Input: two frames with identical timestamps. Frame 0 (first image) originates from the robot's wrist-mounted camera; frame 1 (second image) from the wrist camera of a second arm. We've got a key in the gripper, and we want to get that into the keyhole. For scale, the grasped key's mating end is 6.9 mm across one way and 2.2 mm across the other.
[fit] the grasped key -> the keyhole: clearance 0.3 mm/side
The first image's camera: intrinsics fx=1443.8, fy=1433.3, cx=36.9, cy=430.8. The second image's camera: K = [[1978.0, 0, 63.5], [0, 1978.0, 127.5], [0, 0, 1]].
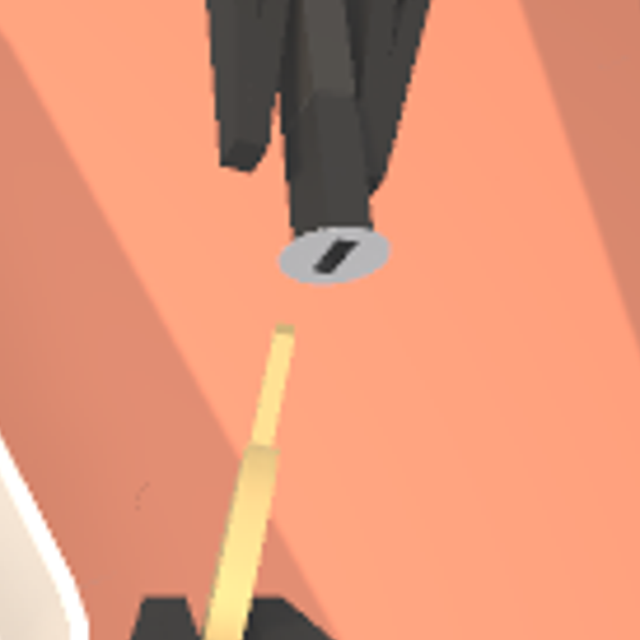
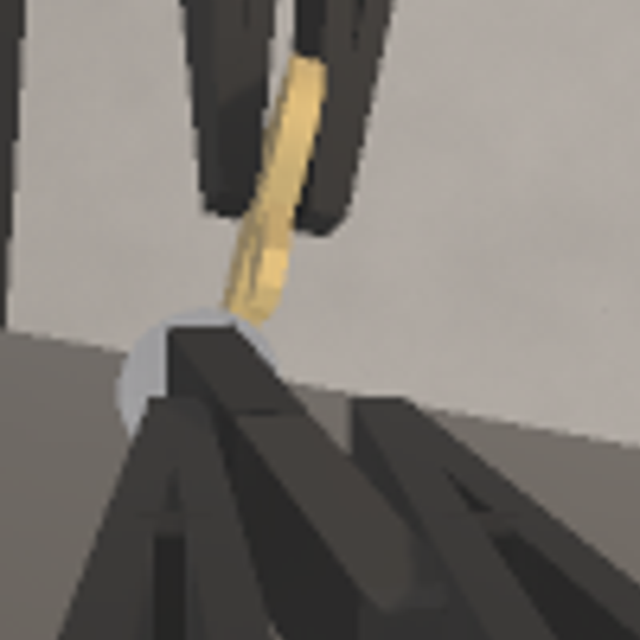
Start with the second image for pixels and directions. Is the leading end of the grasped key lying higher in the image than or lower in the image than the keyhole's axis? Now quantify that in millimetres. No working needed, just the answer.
higher, 3 mm
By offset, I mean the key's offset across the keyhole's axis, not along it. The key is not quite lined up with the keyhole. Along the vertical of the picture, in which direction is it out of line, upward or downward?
Upward
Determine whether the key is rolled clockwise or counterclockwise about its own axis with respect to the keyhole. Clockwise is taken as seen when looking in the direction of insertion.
counterclockwise
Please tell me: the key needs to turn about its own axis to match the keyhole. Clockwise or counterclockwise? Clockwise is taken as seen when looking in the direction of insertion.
clockwise
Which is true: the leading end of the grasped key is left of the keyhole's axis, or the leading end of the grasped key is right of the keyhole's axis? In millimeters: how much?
right, 9 mm
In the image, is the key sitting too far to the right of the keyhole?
Yes
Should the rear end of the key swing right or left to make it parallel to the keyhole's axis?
left
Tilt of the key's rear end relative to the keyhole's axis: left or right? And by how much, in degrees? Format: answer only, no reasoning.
right, 16°
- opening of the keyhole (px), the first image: [334, 256]
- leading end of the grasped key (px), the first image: [284, 329]
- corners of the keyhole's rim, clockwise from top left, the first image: [336, 238], [358, 241], [332, 273], [310, 271]
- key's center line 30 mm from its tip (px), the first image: [232, 574]
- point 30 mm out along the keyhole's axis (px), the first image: [362, 497]
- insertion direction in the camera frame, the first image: [-0.02, -0.91, 0.40]
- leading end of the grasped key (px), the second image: [266, 297]
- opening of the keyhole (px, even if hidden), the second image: [200, 388]
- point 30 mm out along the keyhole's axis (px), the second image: [122, 281]
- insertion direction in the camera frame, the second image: [0.17, 0.20, -0.96]
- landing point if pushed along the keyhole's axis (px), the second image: [308, 341]
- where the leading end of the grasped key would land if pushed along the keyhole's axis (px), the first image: [275, 234]
